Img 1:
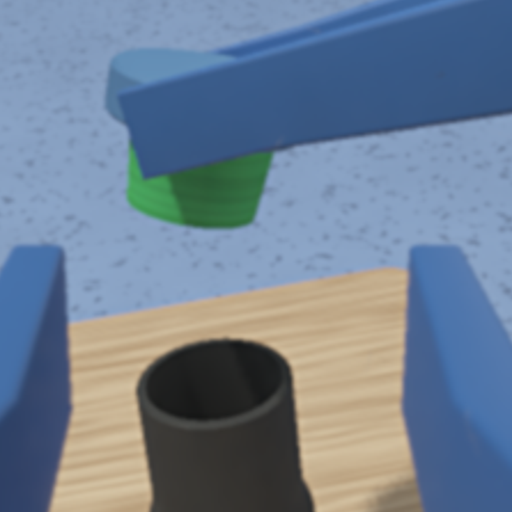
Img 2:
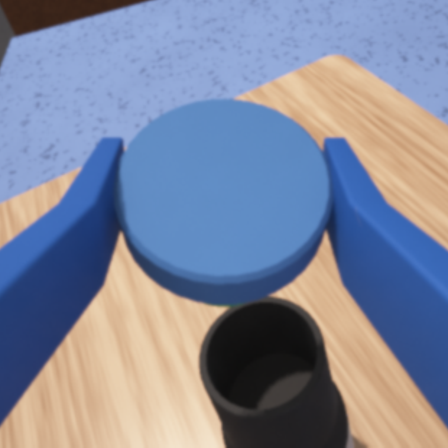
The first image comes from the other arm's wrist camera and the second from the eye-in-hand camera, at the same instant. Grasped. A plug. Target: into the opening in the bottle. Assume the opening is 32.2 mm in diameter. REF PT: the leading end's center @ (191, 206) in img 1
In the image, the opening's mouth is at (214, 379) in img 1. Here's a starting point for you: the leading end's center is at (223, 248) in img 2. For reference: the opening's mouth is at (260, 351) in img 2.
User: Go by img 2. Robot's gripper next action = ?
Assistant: Tilt the plug's tail end 9° left and 16° to the far side, pivoting on its leading end. Then slide it straight in.

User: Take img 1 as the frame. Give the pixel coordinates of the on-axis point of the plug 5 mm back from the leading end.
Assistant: (194, 185)

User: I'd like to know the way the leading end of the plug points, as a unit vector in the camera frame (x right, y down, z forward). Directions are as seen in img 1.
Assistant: [-0.17, 0.95, 0.26]

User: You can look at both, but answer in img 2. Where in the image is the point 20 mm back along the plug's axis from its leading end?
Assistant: (223, 203)

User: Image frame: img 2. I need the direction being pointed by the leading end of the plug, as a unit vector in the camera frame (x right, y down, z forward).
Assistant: [-0.01, 0.67, 0.74]

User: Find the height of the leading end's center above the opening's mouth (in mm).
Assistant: 45.3

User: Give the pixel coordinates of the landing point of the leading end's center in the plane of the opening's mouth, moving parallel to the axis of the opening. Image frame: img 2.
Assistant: (259, 351)

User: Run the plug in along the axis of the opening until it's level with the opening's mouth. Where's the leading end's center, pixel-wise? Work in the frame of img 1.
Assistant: (213, 380)
